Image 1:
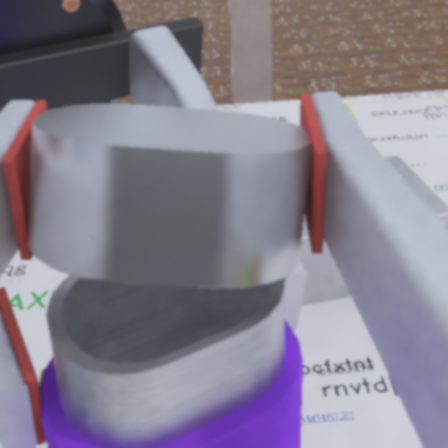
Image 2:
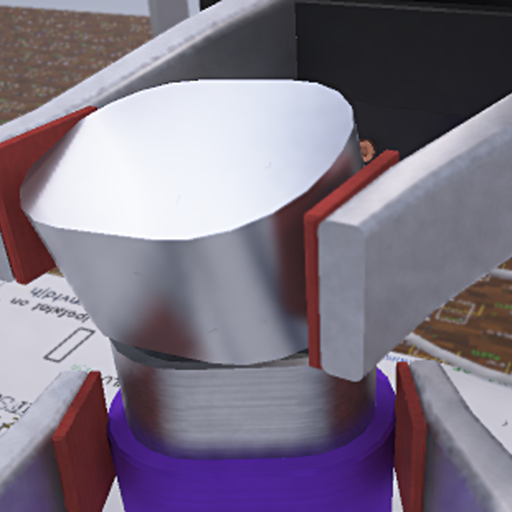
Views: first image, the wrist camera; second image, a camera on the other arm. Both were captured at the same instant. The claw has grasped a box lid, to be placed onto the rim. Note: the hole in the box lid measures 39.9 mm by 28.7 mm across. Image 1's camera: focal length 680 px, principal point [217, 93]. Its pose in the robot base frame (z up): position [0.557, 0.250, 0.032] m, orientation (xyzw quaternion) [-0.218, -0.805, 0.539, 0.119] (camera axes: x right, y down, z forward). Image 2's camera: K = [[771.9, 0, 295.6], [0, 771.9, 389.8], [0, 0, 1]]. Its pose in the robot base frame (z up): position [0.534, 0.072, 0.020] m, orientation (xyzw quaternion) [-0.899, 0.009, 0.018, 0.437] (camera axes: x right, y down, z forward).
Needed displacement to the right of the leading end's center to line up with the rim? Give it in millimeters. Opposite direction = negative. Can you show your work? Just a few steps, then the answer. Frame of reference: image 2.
Leading end at [229, 273], rim at [244, 314]
Gap along the axis ≈ 7.8 mm
Pushed straight on, it lands at [234, 322]
Its miss has a component of 10.4 px to the left
Scale that way ≈ 6.93 px/mm
Offset = 10.4 / 6.93 = 1.5 mm
Answer: 1.5

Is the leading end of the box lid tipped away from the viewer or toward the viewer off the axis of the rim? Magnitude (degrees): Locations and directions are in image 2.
away, 10°

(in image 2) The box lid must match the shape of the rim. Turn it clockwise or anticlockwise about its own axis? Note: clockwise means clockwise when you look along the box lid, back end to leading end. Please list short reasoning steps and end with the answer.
Across its leading end, its midline runs from [113, 257] to [370, 293]
Matched to the rim, that would run from [86, 306] to [383, 238]
So it's rolled about 29° clockwise
Answer: anticlockwise
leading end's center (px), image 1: [167, 243]
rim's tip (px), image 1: [168, 291]
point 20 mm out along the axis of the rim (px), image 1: [160, 186]
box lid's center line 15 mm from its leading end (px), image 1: [172, 152]
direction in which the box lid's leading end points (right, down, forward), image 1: [-0.07, 0.99, 0.16]
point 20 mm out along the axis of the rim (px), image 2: [232, 182]
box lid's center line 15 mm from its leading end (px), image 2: [191, 181]
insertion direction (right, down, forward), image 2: [0.04, 0.81, 0.59]
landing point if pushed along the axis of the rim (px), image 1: [169, 281]

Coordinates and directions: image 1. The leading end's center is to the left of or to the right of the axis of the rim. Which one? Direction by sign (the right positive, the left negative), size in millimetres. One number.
0.4

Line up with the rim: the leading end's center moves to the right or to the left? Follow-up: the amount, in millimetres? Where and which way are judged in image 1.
left, 0.4 mm
